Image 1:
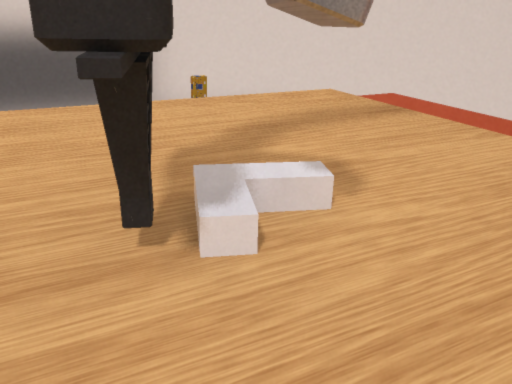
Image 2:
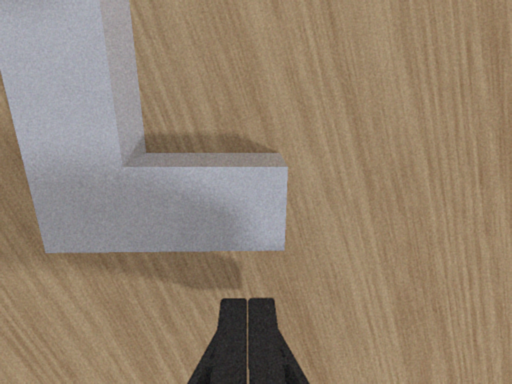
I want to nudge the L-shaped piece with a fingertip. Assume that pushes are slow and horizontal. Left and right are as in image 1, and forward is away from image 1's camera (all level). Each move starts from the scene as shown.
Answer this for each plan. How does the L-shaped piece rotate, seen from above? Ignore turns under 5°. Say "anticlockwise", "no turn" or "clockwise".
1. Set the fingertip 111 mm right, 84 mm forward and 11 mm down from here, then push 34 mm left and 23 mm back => no turn
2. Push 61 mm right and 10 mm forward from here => anticlockwise
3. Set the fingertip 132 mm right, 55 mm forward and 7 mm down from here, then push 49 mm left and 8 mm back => no turn
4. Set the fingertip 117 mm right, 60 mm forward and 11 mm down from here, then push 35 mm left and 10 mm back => no turn
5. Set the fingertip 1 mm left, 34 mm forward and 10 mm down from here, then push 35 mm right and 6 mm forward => no turn
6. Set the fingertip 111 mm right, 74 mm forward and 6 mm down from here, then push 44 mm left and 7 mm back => anticlockwise
